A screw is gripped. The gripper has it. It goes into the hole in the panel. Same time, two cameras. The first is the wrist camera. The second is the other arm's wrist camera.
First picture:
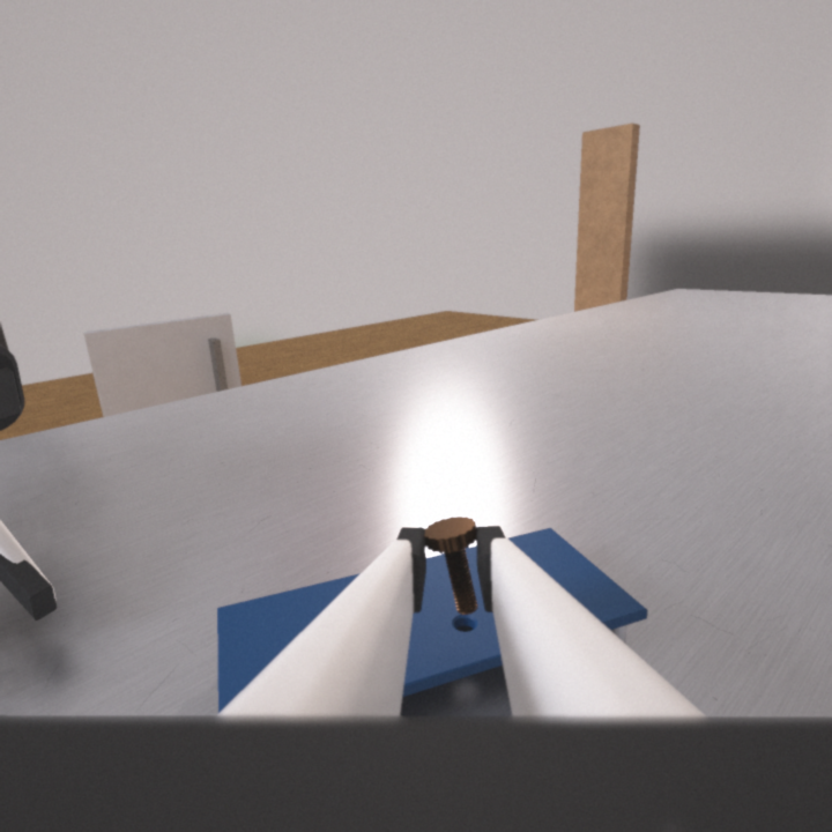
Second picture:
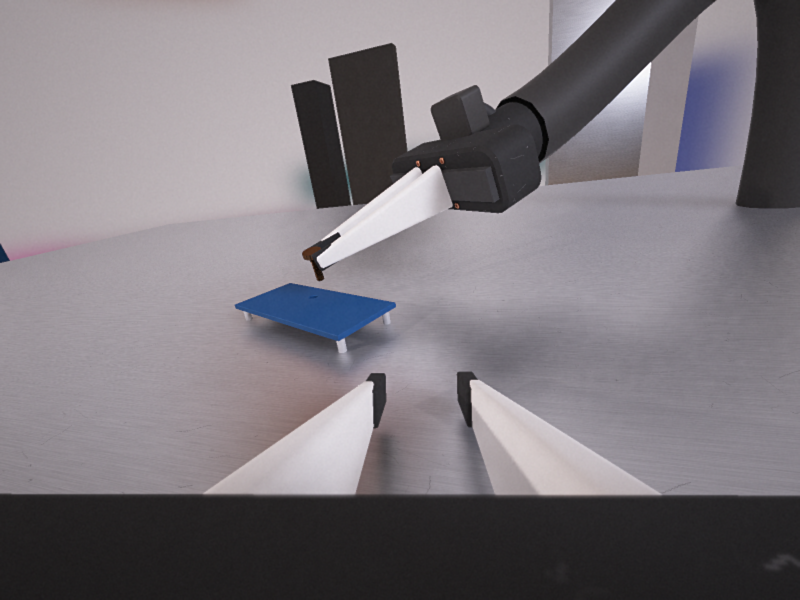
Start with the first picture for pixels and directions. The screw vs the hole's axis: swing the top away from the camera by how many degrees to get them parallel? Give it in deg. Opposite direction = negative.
-7
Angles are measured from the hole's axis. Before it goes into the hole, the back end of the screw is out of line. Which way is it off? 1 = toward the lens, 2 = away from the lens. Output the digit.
2
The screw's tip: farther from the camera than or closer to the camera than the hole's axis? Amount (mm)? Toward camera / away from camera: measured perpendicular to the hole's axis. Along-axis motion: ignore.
Closer, 8 mm
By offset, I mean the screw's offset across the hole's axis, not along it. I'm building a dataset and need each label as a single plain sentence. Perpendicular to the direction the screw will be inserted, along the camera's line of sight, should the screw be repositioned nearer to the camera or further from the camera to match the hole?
It should be repositioned further from the camera.
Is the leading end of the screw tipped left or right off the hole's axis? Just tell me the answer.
Right
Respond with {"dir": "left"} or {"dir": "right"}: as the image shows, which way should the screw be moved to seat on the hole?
{"dir": "left"}
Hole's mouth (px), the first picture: (464, 622)
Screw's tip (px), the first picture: (467, 609)
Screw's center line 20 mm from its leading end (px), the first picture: (452, 541)
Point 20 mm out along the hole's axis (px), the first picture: (463, 564)
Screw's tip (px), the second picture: (320, 279)
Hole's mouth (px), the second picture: (313, 296)
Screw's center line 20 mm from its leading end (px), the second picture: (313, 256)
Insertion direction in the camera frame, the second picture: [0.13, 0.92, 0.37]
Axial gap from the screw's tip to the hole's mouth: 11 mm
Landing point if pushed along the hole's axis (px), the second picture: (323, 293)
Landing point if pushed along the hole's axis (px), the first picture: (468, 643)
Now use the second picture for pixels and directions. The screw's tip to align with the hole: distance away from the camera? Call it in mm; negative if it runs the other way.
-3
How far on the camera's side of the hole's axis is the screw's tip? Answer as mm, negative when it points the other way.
-3
